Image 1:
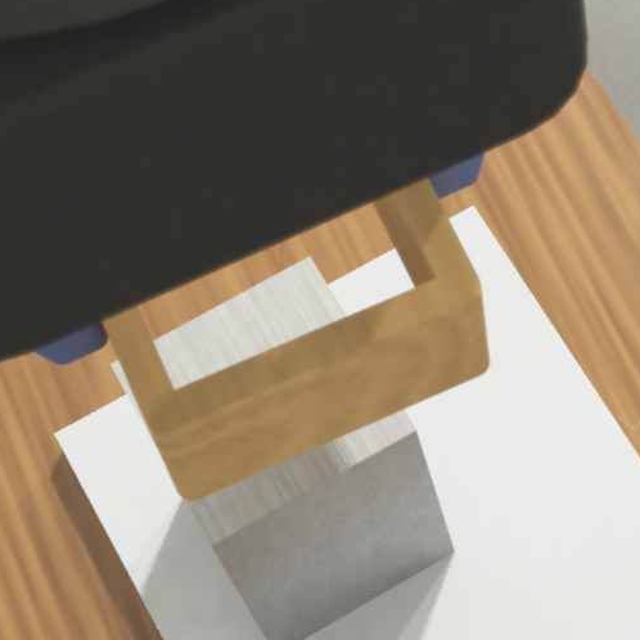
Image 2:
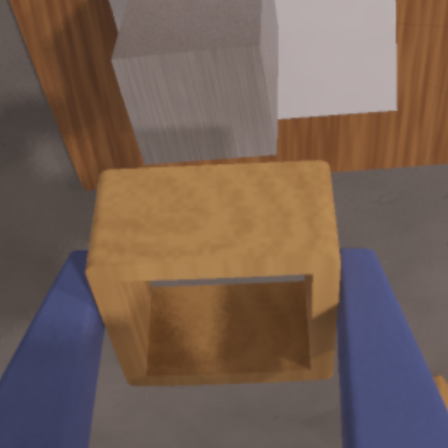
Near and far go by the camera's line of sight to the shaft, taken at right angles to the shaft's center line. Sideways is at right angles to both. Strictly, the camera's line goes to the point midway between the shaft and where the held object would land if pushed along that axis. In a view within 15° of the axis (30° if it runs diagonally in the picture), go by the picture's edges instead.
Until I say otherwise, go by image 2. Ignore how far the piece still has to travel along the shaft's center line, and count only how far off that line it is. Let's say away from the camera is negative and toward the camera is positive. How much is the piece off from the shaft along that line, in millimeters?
-3 mm

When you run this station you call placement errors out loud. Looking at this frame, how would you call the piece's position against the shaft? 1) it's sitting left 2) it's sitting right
2

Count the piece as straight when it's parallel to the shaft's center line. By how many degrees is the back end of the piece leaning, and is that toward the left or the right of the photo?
3°, toward the right.

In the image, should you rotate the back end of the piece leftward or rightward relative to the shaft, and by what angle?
Leftward, 3°

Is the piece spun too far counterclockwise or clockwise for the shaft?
Clockwise

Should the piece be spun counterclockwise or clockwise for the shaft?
Counterclockwise

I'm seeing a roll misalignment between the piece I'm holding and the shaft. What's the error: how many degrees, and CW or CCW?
5° CW
